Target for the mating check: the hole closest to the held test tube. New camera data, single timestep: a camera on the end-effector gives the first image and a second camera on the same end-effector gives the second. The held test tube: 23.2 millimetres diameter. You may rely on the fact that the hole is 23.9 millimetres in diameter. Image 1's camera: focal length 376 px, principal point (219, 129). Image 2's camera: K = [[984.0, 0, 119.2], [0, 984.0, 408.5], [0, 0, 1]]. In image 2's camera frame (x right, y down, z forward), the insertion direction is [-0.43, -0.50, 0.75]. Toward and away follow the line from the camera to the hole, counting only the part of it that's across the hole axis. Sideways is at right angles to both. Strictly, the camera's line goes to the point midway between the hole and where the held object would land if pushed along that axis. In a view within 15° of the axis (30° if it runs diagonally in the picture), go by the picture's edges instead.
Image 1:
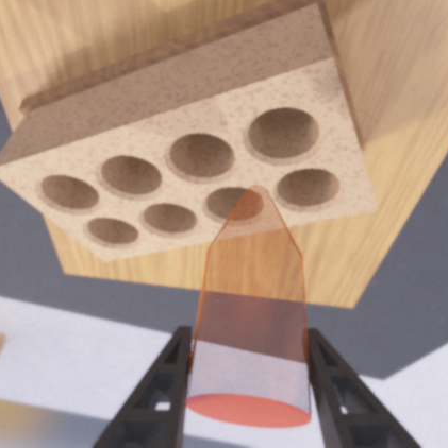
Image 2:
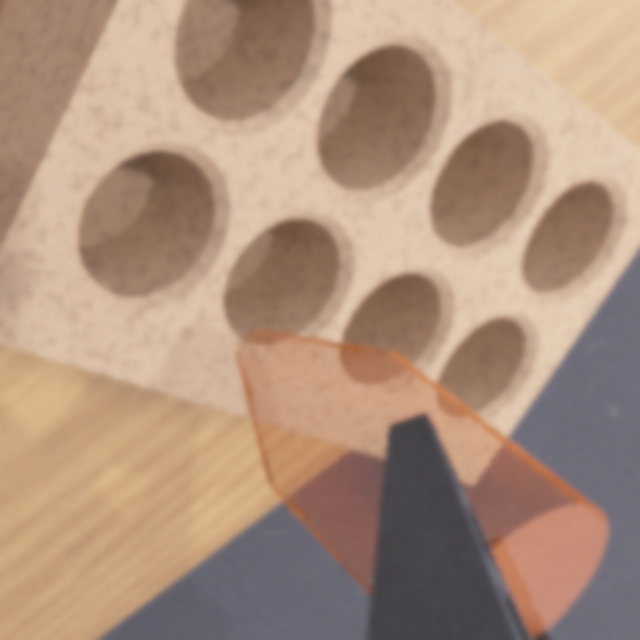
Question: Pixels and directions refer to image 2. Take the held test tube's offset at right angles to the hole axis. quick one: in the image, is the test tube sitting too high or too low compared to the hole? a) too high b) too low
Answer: b
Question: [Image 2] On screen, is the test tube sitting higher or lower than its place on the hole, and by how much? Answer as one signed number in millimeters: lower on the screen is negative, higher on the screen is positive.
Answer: -4 mm
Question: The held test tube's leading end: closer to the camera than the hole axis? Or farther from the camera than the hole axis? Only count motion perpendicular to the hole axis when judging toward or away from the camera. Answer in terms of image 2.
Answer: farther
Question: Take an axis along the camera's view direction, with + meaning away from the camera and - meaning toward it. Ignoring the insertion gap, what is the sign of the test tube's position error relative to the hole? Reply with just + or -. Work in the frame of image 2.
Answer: +
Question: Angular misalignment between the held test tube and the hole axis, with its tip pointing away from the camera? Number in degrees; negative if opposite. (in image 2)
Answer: -3
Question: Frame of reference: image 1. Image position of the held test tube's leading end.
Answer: (257, 191)
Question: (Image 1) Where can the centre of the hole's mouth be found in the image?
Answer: (283, 138)
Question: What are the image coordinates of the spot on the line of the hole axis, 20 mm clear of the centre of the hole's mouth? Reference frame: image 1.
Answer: (288, 185)
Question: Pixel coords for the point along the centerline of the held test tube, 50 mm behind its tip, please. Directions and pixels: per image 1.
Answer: (247, 403)
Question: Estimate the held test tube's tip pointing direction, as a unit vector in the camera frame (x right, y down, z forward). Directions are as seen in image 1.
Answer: [0.11, -0.66, 0.74]
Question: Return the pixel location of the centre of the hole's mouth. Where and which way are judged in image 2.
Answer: (153, 230)
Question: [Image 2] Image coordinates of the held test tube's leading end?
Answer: (253, 347)
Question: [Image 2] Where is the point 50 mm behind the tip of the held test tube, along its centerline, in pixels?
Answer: (511, 584)
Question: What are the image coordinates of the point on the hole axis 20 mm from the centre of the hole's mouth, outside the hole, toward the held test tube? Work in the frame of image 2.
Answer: (219, 283)
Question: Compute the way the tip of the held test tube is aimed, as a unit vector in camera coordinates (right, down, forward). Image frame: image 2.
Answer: [-0.45, -0.54, 0.71]
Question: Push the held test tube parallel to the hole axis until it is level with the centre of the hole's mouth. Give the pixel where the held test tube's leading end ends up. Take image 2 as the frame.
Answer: (172, 278)
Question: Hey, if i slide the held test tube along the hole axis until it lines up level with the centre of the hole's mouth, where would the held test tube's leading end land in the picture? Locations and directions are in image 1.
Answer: (256, 132)
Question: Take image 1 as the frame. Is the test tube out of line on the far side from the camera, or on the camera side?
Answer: On the camera side, 3 mm.
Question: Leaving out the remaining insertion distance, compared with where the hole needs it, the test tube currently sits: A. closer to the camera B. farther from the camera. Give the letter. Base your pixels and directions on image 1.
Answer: A
